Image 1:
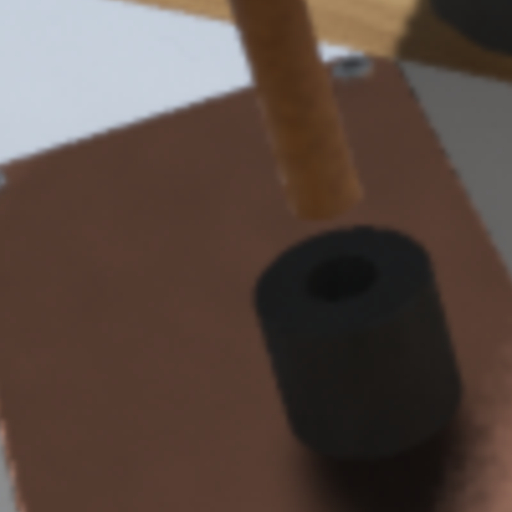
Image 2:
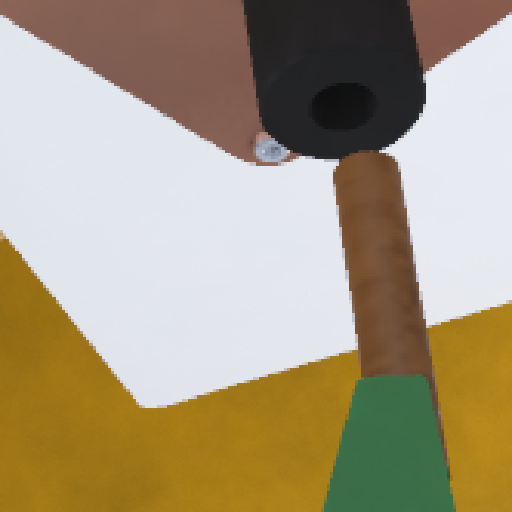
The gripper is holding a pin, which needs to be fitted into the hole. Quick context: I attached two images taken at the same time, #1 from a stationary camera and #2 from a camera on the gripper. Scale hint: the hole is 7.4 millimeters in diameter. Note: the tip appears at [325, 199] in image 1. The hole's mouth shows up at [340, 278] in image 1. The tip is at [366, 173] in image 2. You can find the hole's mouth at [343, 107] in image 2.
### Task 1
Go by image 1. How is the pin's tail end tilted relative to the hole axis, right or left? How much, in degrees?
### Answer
1° left
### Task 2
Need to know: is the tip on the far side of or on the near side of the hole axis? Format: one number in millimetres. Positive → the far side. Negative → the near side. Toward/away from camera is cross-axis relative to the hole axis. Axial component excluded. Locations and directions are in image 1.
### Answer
1.0
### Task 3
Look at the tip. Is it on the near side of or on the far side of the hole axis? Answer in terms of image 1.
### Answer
far side
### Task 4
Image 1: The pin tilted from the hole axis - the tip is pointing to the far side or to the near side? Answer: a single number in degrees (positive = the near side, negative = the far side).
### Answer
-1
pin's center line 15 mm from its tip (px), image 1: [288, 75]
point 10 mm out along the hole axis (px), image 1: [318, 197]
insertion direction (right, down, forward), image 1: [0.28, 0.84, 0.46]
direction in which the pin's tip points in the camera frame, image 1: [0.30, 0.83, 0.47]
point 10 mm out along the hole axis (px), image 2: [357, 183]
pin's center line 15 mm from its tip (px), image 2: [385, 294]
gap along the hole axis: 9.0 mm
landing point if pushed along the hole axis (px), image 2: [354, 105]
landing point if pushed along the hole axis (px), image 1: [345, 271]
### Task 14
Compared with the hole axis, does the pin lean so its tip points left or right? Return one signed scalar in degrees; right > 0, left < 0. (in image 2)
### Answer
1
